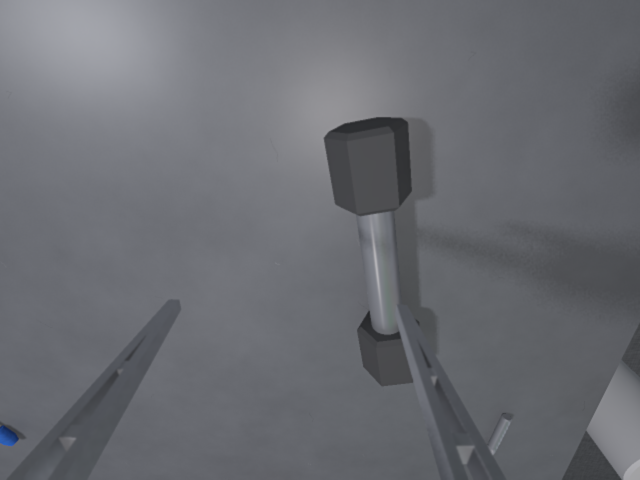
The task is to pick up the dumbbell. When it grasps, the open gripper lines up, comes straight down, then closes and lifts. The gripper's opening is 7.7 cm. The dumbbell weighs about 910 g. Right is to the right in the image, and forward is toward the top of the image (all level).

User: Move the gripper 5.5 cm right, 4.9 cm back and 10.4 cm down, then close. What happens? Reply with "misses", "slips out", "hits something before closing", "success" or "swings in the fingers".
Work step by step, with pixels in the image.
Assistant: Open fingertips: (327, 266) and (436, 268)
Their height above the table: 1.7 cm
Way in: clear.
The fingers overlap it by 1.6 cm from their tips.
Width at the pads: 2.5 cm
Once gripped, the pads press on it about 10° from head-on.
Weight: about 910 g
Center of mass: (381, 268), 0.1 cm horizontally from the middle of where it's gripped
The pads can hold that.
Answer: success
